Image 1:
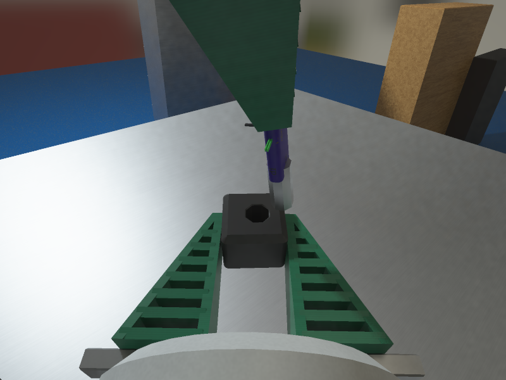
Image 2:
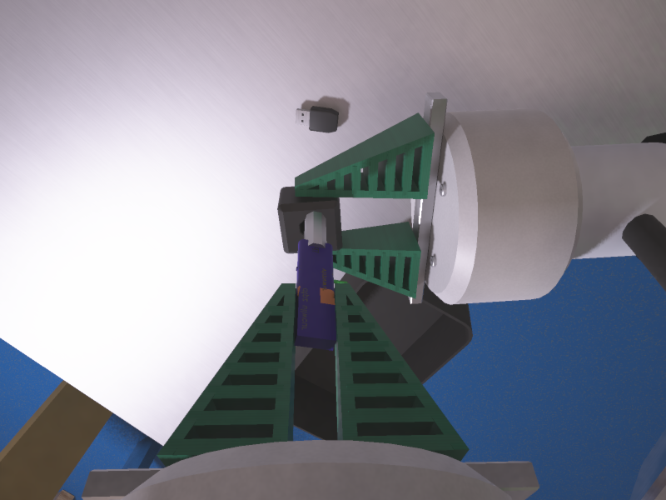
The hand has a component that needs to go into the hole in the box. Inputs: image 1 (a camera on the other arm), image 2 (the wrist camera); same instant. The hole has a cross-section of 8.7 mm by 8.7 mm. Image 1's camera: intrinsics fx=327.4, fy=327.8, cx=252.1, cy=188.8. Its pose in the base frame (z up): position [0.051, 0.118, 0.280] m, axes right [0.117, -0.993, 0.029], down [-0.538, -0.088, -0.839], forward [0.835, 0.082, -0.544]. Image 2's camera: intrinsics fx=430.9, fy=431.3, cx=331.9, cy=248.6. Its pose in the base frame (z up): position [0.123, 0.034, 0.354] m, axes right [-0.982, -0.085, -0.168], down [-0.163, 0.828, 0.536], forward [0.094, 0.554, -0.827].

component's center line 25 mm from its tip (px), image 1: (277, 146)
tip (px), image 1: (282, 203)
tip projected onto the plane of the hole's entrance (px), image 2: (315, 209)
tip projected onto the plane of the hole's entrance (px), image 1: (280, 217)
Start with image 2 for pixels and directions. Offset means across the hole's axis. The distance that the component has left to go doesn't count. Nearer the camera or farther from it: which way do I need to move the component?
Farther from it.
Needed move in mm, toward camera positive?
-8.9 mm
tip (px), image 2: (315, 219)
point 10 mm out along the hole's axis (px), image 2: (310, 241)
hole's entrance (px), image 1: (257, 213)
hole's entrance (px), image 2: (310, 228)
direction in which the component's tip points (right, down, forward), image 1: [0.12, 0.71, 0.69]
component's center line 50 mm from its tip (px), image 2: (315, 322)
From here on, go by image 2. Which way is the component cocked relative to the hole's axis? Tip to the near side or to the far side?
near side
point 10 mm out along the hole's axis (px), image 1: (257, 194)
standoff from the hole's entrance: 8.0 mm
